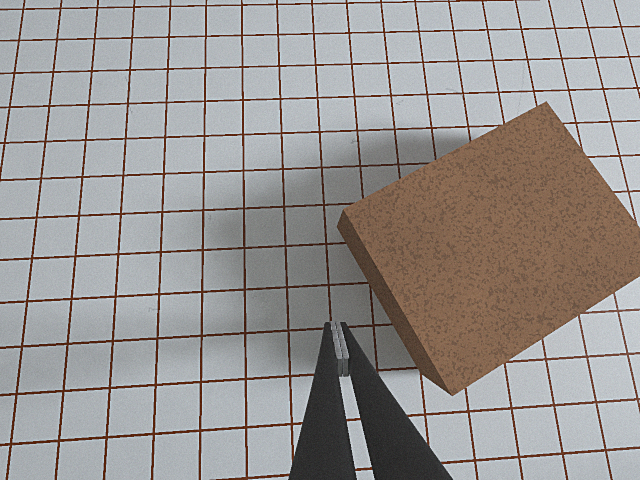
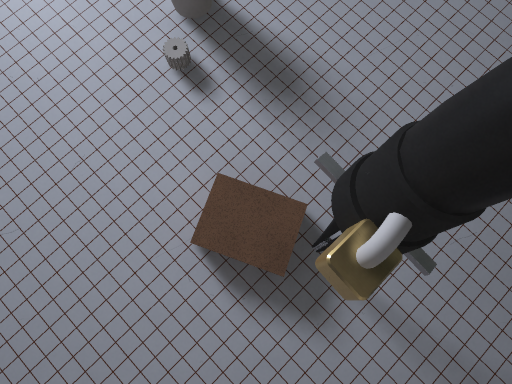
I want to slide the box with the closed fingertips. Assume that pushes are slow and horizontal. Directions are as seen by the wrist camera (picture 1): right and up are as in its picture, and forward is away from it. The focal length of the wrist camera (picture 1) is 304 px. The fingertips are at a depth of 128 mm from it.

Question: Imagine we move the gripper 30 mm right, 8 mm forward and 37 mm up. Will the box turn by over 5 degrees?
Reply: Yes.

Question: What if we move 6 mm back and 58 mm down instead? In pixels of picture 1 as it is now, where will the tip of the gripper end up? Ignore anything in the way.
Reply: (335, 476)

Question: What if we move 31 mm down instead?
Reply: (334, 402)
